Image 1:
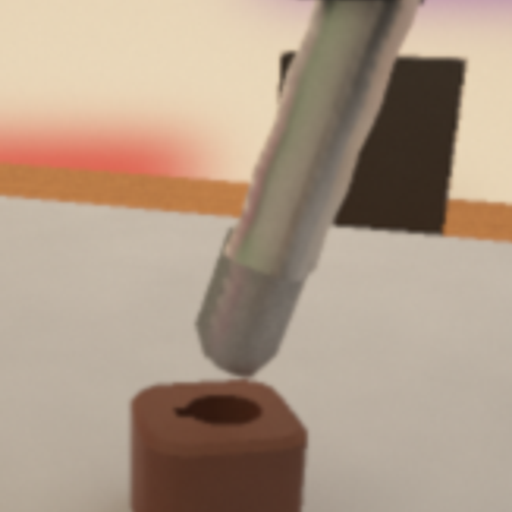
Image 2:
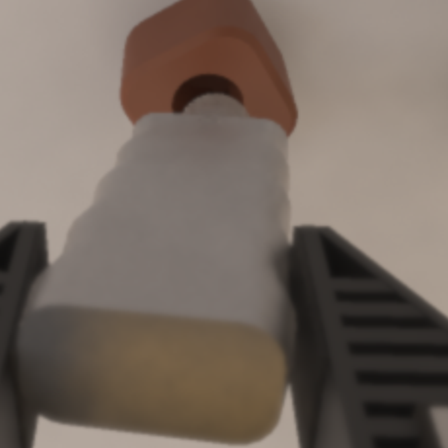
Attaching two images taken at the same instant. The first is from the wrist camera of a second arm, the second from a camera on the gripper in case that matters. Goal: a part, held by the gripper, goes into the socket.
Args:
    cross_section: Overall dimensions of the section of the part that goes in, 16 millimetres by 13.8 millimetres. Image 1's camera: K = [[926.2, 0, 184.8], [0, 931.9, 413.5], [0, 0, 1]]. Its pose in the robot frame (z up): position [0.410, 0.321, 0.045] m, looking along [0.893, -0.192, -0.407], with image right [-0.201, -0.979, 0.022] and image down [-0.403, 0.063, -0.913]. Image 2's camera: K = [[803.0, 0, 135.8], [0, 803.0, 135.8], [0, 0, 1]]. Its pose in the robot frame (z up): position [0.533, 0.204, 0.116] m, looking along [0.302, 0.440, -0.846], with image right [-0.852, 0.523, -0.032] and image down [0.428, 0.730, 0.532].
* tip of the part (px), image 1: (232, 367)
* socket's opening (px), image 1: (224, 409)
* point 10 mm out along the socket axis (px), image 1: (226, 360)
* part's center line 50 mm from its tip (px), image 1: (333, 97)
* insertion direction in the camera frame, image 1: [-0.02, 0.91, 0.41]
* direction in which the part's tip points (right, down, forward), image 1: [-0.32, 0.88, 0.35]
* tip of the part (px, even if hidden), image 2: (217, 122)
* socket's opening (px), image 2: (207, 105)
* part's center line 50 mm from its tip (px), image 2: (190, 219)
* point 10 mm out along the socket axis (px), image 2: (209, 131)
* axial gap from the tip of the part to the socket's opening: 9.4 mm
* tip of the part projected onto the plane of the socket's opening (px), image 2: (214, 98)
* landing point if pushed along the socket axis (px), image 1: (230, 413)
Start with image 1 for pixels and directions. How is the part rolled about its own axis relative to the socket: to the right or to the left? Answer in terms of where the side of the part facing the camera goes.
left
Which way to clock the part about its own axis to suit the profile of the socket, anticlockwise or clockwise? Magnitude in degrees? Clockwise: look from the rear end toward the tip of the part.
anticlockwise, 31°
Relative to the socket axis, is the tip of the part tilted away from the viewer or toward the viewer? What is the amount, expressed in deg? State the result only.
toward, 3°
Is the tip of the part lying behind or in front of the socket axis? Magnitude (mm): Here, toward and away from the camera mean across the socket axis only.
in front, 1.8 mm
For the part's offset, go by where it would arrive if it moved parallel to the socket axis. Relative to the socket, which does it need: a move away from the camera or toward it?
away
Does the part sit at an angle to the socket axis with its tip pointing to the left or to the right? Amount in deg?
left, 17°
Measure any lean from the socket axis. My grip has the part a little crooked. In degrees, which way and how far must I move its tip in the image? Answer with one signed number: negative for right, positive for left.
-17°
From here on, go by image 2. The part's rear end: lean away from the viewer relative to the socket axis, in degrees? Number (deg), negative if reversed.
-17
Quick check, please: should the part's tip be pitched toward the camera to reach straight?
Yes
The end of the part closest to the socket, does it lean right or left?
It leans right.
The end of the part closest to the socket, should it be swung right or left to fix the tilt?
It should be swung left.
